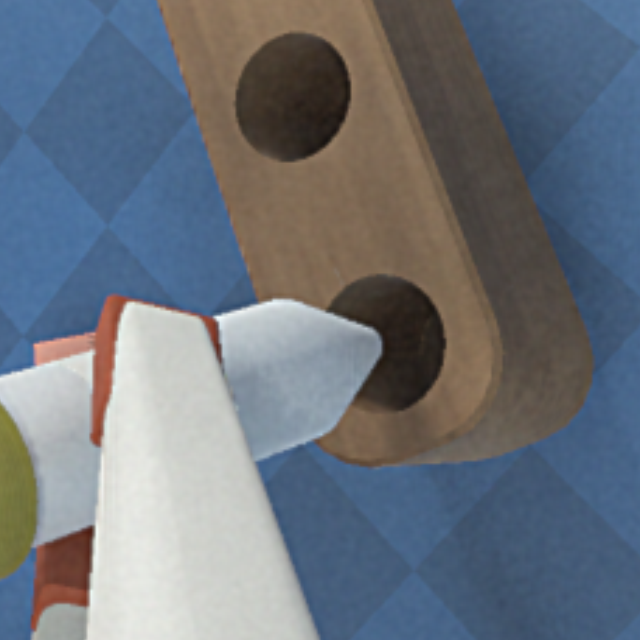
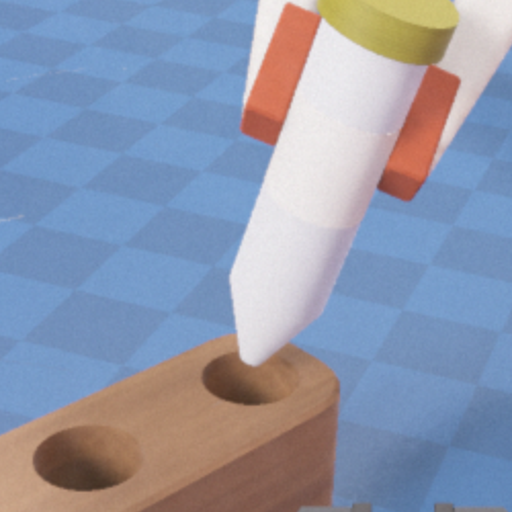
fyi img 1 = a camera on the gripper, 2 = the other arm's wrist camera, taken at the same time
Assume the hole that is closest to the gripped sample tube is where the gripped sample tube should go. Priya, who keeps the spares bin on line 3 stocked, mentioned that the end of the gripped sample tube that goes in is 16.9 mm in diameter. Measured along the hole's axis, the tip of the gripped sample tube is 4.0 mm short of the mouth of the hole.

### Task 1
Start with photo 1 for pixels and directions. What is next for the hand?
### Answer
Swing the gripped sample tube's tail end 14° up in the image and 10° toward the camera, pivoting on its tip. Then push it straight in.
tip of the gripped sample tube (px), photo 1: (368, 344)
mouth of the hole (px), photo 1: (380, 343)
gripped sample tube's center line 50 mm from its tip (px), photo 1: (77, 440)
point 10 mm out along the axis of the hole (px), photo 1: (344, 341)
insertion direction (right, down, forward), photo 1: [0.58, 0.11, 0.81]
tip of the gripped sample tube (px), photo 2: (251, 357)
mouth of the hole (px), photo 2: (250, 377)
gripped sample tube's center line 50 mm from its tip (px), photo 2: (347, 114)
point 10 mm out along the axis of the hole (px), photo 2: (251, 329)
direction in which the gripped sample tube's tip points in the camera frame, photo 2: [-0.37, 0.70, 0.61]
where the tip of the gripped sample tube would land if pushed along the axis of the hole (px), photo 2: (251, 376)
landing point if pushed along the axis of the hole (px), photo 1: (382, 345)
